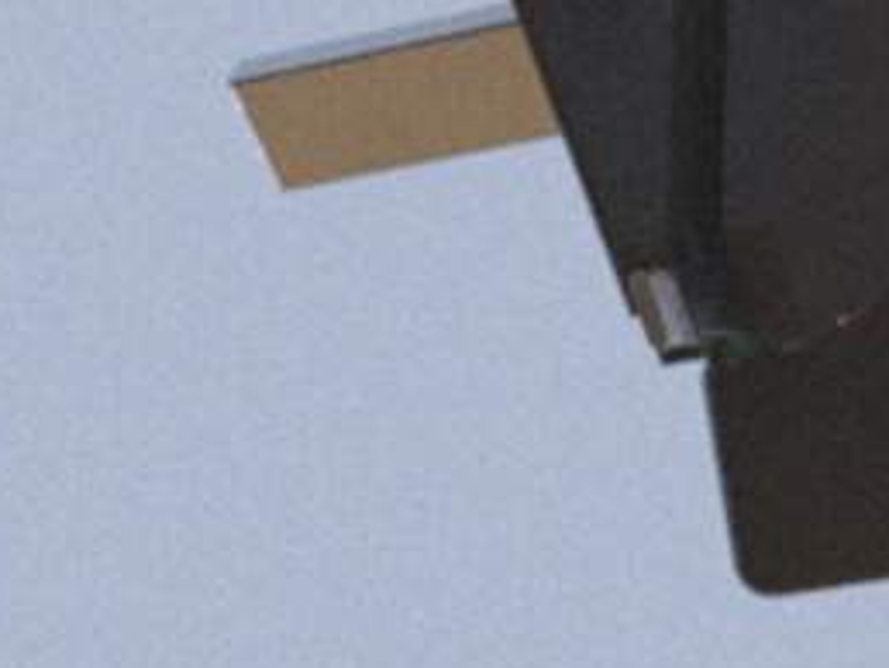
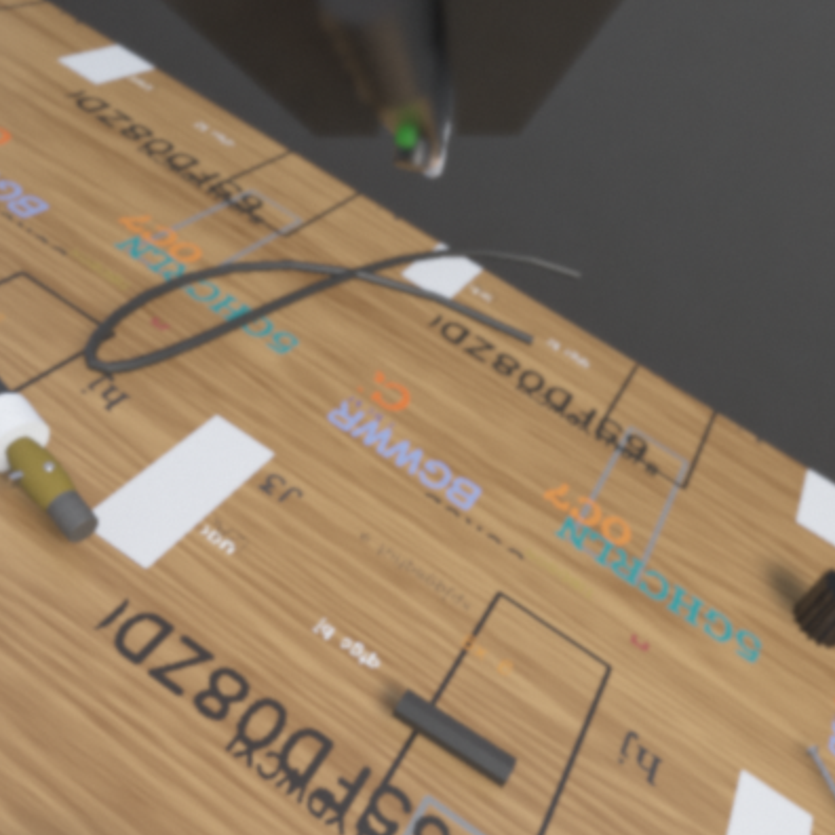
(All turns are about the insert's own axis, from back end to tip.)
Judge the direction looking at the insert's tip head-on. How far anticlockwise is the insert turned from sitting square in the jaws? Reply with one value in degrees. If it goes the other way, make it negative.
9.6
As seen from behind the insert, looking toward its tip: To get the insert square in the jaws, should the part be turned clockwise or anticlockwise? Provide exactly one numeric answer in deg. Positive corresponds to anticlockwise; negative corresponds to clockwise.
9.6
